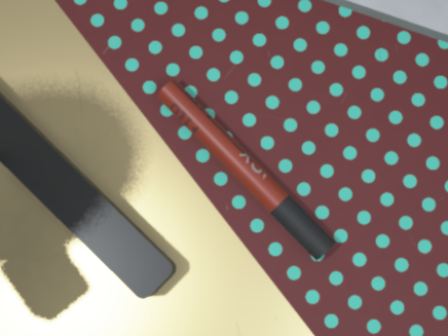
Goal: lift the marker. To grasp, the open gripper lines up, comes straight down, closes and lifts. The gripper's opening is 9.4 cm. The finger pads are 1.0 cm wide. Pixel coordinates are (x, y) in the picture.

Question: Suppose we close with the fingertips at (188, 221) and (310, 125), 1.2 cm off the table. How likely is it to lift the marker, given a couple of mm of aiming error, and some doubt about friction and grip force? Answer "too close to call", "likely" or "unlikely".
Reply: too close to call
